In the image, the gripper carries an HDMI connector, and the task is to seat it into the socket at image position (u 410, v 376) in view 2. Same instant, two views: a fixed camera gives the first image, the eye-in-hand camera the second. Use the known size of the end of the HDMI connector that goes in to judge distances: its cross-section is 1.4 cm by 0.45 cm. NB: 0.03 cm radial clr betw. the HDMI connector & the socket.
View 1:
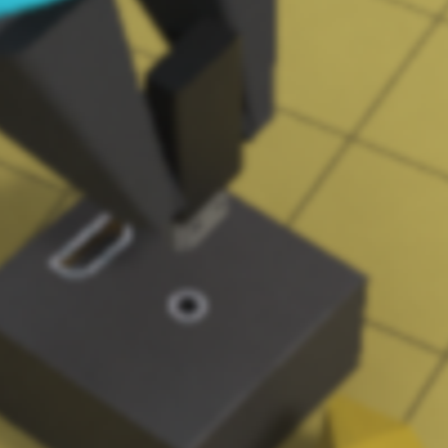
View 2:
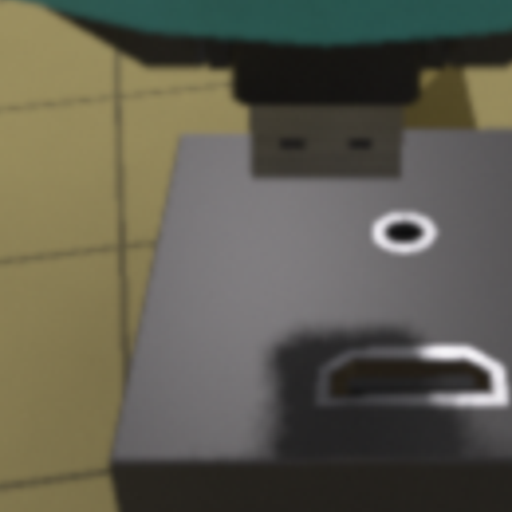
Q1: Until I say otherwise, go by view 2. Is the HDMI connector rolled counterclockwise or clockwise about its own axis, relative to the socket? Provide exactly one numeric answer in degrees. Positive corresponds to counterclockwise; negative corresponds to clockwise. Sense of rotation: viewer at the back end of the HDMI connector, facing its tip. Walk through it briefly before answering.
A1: Across its tip, its midline runs from [252, 166] to [399, 166]
Matched to the socket, that would run from [252, 165] to [400, 167]
So it's rolled about 1° counterclockwise
Answer: 1

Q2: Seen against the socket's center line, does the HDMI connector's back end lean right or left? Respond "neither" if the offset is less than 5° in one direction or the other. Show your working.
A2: Tip at [326, 166]
10 mm back along its center line: [326, 76]
If it were straight, that would be at [322, 75]
The difference has a component of 4.2 px right
At about 11.1 px/mm, that's 4.2 / 11.1 = 0.4 mm
Its back end leans asin(0.4 / 10) = 2° that way, so its tip points left
Answer: neither

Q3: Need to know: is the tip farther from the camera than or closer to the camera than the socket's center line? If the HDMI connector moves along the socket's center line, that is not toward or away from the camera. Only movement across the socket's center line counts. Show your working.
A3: View 2: tip at [326, 166], socket at [410, 376]
View 1: tip at [199, 225], socket at [95, 246]
Let g be the gap along the axis, d the offset away from view 2's camera, and s the offset to the right in view 2
s ≈ -7.3 mm
In view 2 it looks 19.6 mm out along the axis: 0.72 g + 0.69 d + 0.03 s = 19.6
In view 1 it looks 3.0 mm out along the axis: 0.66 g - 0.5 d - 0.56 s = 3.0
Solving: g = 11.2 mm, d = 17.0 mm
Answer: Farther

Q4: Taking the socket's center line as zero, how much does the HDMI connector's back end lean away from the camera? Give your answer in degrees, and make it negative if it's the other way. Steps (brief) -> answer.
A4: If it were straight, the HDMI connector would be seen about 56° from end-on
It's seen about 54° from end-on
Its back end leans 56 - 54 = 2° closer to the camera, so its tip points farther from the camera
Answer: -2
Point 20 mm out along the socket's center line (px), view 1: [94, 167]
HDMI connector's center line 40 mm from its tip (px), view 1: [192, 60]
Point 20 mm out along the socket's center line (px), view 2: [411, 193]
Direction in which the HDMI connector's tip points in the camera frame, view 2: [0.00, 0.80, 0.61]
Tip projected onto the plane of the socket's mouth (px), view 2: [330, 258]
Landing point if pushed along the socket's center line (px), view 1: [197, 268]
